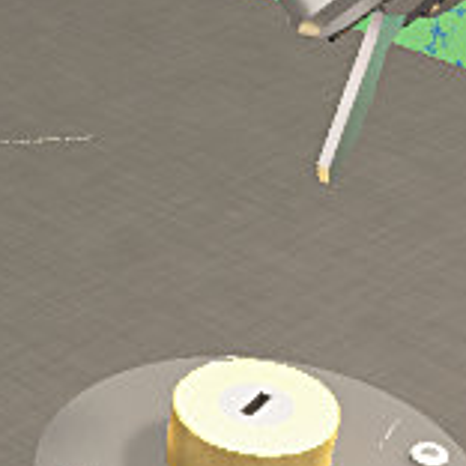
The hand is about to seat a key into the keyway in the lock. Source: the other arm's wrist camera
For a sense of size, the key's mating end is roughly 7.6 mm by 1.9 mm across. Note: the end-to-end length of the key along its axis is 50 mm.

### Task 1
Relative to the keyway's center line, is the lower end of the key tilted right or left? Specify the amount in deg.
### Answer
9 degrees left
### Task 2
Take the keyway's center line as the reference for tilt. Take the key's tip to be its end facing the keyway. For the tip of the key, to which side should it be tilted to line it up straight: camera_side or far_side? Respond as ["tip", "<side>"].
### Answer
["tip", "far_side"]
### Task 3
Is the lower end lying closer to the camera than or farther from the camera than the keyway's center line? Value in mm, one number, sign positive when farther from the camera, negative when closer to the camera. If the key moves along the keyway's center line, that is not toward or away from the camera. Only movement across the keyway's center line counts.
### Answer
0
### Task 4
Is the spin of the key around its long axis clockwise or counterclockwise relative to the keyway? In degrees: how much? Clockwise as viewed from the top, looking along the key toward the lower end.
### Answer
Hard to tell from this view: somewhere between 24 degrees clockwise and 6 degrees counterclockwise. A closer look or another angle would help.
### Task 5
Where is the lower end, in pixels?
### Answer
(327, 180)
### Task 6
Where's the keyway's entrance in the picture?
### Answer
(256, 404)
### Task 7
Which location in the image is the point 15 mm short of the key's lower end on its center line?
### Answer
(361, 89)
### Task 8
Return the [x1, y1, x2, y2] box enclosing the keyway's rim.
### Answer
[237, 391, 274, 417]
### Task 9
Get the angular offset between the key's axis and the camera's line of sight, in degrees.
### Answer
74
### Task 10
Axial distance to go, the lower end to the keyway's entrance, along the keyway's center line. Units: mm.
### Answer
45 mm
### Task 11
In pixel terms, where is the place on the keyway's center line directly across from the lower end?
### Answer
(298, 175)
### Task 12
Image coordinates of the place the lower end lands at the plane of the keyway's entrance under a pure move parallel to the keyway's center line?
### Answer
(281, 409)
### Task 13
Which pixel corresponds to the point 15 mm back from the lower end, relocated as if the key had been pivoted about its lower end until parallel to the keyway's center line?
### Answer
(345, 92)
